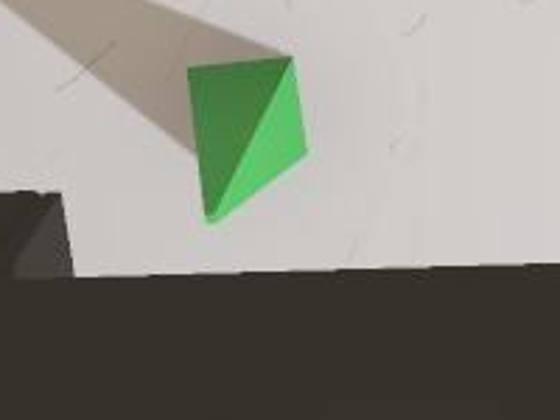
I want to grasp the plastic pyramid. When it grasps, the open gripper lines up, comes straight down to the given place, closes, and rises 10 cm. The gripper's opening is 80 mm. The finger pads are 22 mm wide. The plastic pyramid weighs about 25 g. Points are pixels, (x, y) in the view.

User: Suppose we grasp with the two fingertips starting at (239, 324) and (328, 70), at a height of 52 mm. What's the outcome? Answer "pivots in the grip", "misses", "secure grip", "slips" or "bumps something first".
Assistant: slips
